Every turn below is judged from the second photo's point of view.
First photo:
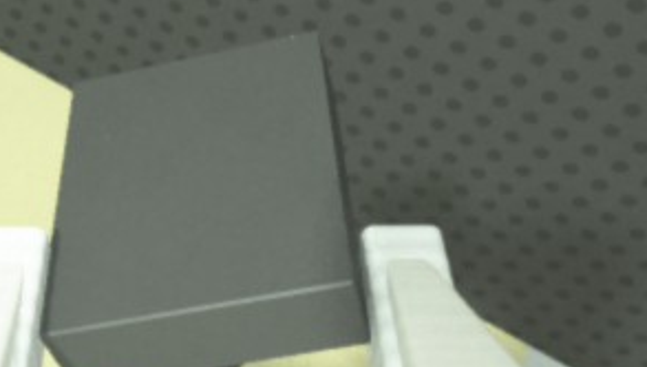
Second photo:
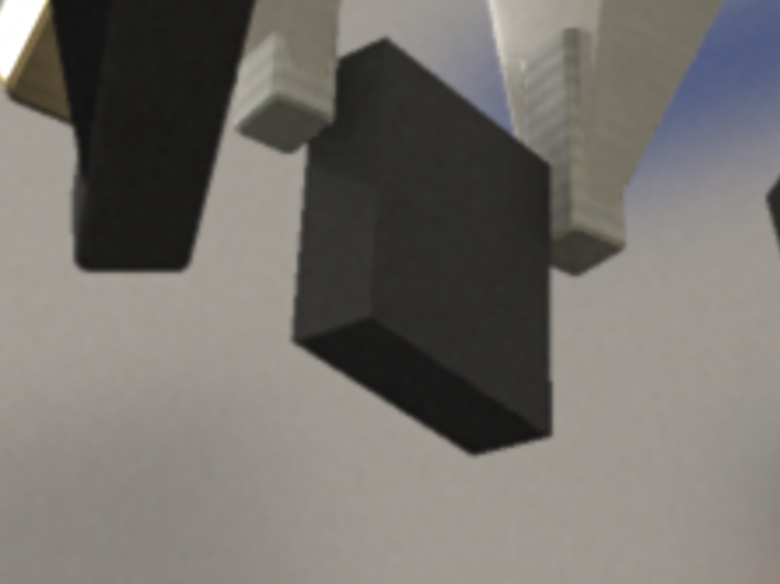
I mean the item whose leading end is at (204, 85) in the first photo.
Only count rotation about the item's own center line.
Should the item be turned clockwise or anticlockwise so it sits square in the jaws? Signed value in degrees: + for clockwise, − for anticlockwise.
-16

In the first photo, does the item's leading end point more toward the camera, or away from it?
away
